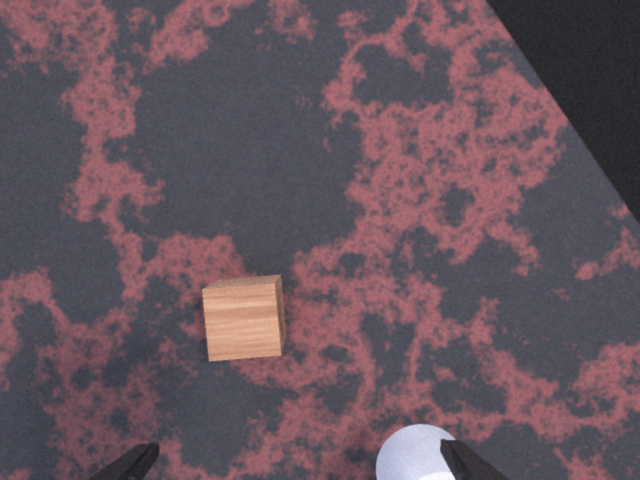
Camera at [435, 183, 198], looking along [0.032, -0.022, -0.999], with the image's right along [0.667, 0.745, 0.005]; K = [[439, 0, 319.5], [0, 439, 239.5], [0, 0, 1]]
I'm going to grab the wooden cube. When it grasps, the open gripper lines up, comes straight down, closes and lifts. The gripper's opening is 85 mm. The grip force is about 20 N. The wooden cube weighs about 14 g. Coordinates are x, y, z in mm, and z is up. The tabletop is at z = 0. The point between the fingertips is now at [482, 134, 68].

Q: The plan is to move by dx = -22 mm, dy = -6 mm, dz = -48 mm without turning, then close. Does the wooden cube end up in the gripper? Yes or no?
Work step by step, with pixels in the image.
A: Open fingertips: [154, 358] and [361, 356]
Their height above the table: 20 mm
Way in: clear.
The fingers overlap it by 9 mm from their tips.
They meet a corner or a slope.
That's too steep for friction to hold.
Answer: No

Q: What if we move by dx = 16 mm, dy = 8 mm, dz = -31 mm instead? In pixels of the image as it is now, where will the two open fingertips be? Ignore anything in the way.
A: [234, 423] and [460, 420]

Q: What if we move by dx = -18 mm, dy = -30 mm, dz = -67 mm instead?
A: [136, 387] and [322, 385]

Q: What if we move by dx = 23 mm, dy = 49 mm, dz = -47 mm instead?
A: [326, 352] and [533, 349]
